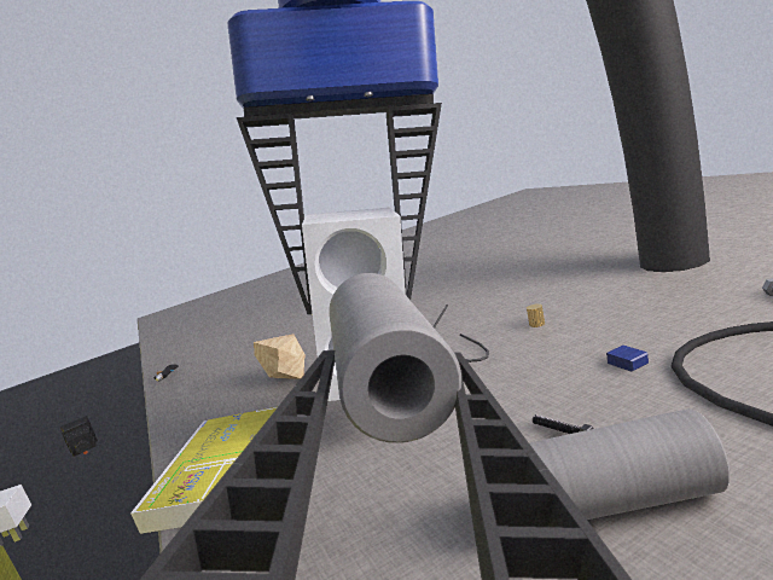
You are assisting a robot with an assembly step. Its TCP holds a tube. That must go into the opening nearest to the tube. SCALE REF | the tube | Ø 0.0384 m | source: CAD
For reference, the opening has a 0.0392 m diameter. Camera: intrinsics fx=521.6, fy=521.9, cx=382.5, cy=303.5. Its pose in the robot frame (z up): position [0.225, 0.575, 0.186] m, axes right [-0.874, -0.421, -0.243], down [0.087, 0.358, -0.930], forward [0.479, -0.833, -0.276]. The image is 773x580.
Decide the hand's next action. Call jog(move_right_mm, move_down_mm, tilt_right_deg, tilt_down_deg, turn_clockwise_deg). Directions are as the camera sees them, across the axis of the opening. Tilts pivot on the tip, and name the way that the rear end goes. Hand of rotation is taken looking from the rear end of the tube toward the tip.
jog(-6.2, -11.5, -2, 3, 0)

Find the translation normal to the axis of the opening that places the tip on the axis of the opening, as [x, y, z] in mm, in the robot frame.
[2.8, 1.7, 12.6]

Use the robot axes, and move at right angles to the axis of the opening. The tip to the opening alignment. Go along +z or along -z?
+z

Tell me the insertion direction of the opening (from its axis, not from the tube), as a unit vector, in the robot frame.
[0.52, -0.86, 0.00]

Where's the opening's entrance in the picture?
(351, 264)

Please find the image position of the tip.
(368, 311)

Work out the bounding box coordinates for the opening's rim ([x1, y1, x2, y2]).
[318, 231, 383, 295]

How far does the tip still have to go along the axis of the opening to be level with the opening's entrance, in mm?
Unclear when looking along the axis: probably 37 to 69 mm. A side view would help.

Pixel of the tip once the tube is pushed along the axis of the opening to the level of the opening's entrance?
(361, 282)
